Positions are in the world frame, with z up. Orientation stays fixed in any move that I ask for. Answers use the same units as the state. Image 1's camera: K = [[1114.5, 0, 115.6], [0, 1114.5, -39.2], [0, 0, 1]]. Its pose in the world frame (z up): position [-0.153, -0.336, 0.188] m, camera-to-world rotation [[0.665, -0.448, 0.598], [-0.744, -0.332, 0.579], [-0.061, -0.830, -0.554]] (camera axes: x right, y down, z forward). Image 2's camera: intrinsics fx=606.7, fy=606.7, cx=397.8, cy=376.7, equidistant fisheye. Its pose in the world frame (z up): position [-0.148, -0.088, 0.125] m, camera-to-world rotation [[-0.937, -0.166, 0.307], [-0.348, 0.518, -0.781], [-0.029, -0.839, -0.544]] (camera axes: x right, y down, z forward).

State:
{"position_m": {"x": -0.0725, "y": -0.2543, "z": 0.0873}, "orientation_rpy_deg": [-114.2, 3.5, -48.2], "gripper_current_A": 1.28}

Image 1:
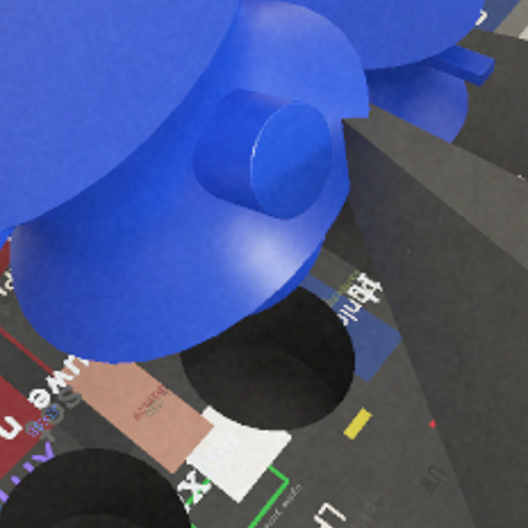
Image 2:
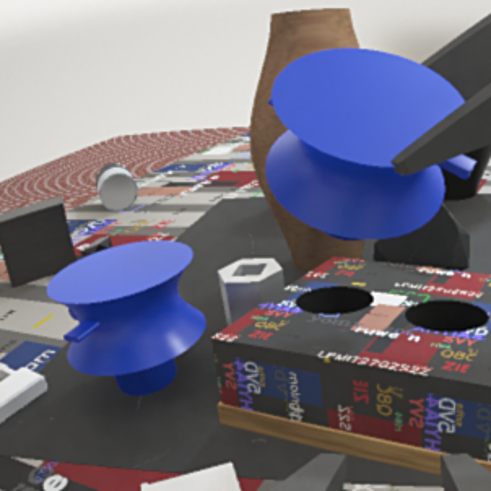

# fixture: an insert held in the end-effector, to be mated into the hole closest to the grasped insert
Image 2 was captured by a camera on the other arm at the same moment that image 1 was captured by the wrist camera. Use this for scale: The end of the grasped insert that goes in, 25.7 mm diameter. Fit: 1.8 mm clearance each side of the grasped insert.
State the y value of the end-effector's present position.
-0.2543

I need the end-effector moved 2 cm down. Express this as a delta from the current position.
{"x": 0.0000, "y": 0.0000, "z": -0.0200}
